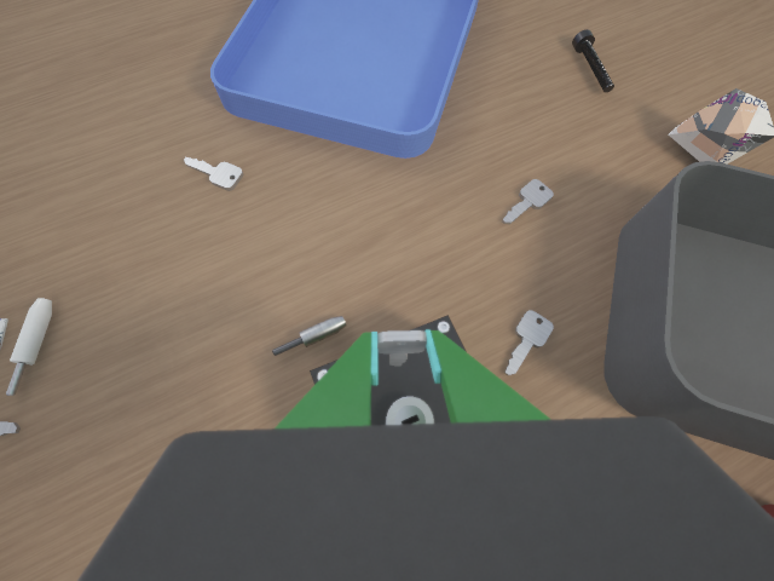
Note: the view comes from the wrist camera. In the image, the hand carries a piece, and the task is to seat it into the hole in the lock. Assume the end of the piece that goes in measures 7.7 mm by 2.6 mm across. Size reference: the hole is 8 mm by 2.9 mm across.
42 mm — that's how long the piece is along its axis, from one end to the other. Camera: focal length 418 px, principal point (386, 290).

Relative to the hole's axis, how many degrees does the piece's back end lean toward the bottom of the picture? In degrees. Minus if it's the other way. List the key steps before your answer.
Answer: Tip at (397, 363)
30 mm back along its center line: (401, 345)
If it were straight, that would be at (401, 346)
The difference has a component of 1.2 px toward the top of the picture
At about 2.54 px/mm, that's 1.2 / 2.54 = 0.5 mm
Its back end leans asin(0.5 / 30) = 1° that way, so its tip points toward the bottom of the picture
Final answer: -1

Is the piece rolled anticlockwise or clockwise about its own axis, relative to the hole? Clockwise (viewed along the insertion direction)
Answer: clockwise

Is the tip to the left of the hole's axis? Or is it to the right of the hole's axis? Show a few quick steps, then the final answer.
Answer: Tip at (397, 363), hole at (410, 420)
Gap along the axis ≈ 9.7 mm
Pushed straight in, it lands at (396, 367)
Its miss has a component of 12.6 px to the left
Scale that way ≈ 2.17 px/mm
Offset = 12.6 / 2.17 = 5.8 mm
Final answer: left

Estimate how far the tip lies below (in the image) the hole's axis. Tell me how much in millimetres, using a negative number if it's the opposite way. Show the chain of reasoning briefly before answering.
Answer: Tip at (397, 363), hole at (410, 420)
Gap along the axis ≈ 9.7 mm
Pushed straight in, it lands at (396, 367)
Its miss has a component of 53.2 px toward the top of the picture
Scale that way ≈ 2.21 px/mm
Offset = 53.2 / 2.21 = 24.1 mm
Final answer: -24.1

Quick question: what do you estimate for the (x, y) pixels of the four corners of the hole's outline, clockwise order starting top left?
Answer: (400, 421), (417, 414), (419, 420), (403, 427)

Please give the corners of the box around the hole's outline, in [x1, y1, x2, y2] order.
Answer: [400, 414, 419, 427]

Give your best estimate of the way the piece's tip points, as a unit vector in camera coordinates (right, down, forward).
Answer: [-0.02, 0.39, 0.92]
